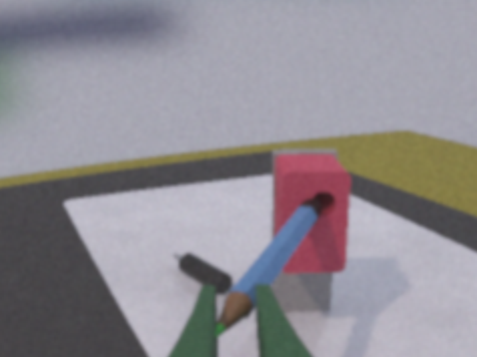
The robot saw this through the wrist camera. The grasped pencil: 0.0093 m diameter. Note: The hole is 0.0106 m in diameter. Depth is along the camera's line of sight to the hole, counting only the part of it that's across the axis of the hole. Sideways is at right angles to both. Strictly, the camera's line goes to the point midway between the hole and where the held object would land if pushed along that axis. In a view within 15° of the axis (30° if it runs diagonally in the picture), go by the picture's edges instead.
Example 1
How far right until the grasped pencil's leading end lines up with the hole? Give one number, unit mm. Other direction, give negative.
5
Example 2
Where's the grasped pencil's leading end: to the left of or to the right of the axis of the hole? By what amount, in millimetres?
5 mm left
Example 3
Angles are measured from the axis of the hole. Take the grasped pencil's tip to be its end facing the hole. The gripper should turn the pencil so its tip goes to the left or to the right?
So the tip goes to the left.
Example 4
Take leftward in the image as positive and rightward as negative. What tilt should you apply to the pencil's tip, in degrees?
19°
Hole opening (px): (323, 203)
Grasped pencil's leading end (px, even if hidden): (311, 208)
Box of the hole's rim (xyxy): [310, 191, 335, 215]
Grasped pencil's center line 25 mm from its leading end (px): (296, 228)
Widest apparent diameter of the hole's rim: 26 px
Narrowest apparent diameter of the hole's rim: 24 px
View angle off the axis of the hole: 19°
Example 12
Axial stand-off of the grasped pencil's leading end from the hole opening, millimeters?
Can't tell exactly from this far: about 0 to 12 mm. A closer look would settle it.
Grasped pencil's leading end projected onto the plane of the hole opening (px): (311, 207)
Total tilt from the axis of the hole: 21°
